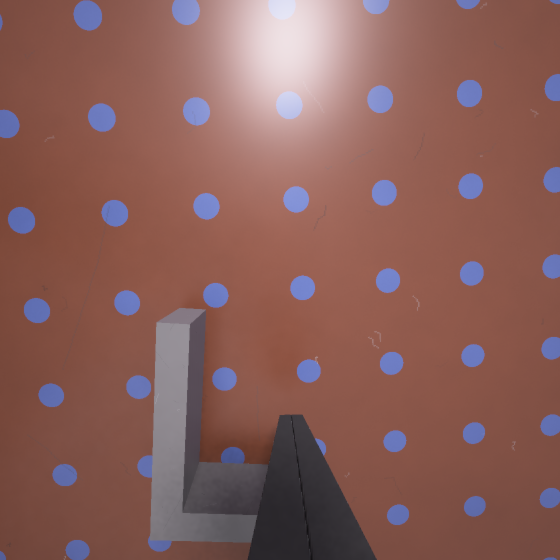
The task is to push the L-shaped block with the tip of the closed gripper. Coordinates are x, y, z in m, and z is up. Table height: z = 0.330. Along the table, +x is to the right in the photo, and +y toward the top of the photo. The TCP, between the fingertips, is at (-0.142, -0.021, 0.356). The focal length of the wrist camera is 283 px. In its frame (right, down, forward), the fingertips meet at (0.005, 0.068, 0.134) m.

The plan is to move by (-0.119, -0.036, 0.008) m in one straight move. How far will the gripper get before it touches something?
About 0.045 m
